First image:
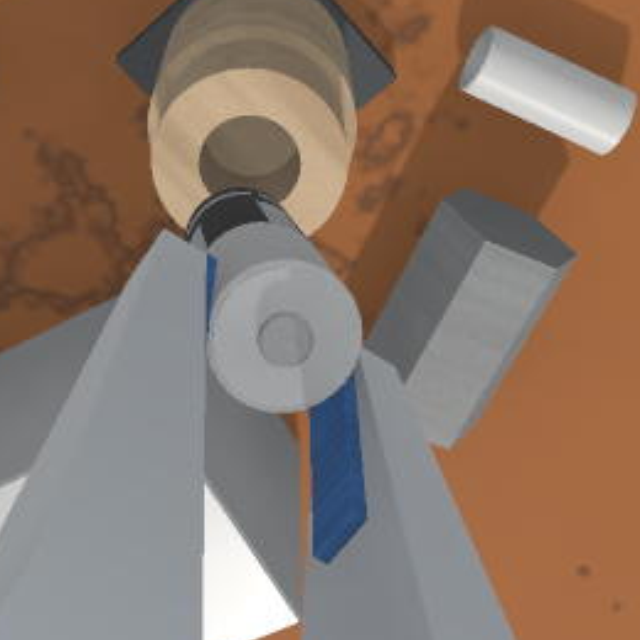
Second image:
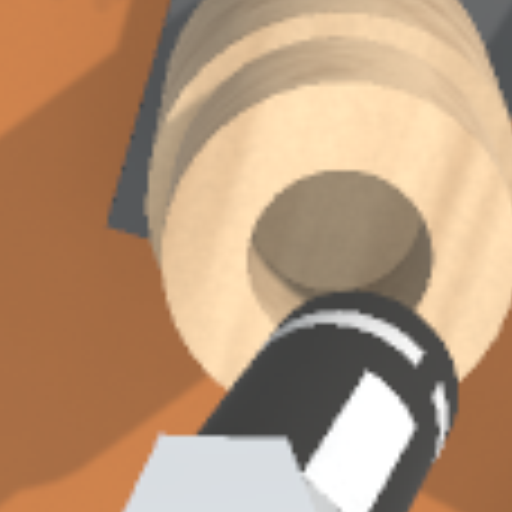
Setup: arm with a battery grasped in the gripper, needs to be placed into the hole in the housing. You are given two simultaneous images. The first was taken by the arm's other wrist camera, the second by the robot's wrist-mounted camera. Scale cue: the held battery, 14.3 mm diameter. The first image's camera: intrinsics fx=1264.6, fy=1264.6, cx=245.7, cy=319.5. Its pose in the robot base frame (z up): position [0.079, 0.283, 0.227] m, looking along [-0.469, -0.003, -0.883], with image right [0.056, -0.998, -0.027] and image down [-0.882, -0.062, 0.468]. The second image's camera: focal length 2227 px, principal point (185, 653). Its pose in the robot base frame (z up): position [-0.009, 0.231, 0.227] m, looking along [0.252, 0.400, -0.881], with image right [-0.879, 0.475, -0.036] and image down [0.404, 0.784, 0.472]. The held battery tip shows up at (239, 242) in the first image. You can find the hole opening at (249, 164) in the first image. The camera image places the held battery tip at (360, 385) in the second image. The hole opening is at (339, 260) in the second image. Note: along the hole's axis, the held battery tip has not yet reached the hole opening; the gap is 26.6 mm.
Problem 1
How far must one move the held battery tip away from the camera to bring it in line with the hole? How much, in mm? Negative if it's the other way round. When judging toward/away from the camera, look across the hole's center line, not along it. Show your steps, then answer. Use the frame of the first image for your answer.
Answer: The first image: leading end at (239, 242), hole at (249, 164)
The second image: leading end at (360, 385), hole at (339, 260)
Let g be the gap along the axis, d the offset away from the first image's camera, and s the offset to the right in the first image
s ≈ -0.6 mm
In the first image it looks 10.0 mm out along the axis: 0.36 g + 0.93 d = 10.0
In the second image it looks 8.7 mm out along the axis: 0.31 g - 0.35 d - 0.88 s = 8.7
Solving: g = 26.8 mm, d = 0.4 mm
Answer: -0.4
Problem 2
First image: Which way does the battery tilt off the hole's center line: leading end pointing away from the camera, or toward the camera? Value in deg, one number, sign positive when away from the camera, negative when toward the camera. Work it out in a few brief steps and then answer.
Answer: Leading end at (239, 242)
50 mm back along its center line: (284, 338)
If it were straight, that would be at (222, 464)
The difference has a component of 119.2 px toward the camera
At about 9.32 px/mm, that's 119.2 / 9.32 = 12.8 mm
Its back end leans asin(12.8 / 50) = 15° that way, so its leading end points away from the camera
Answer: 15
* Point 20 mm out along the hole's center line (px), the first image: (246, 218)
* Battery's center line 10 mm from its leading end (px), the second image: (324, 442)
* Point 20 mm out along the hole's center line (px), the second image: (346, 347)
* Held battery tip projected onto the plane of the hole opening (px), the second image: (348, 264)
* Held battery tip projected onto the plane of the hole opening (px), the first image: (245, 167)
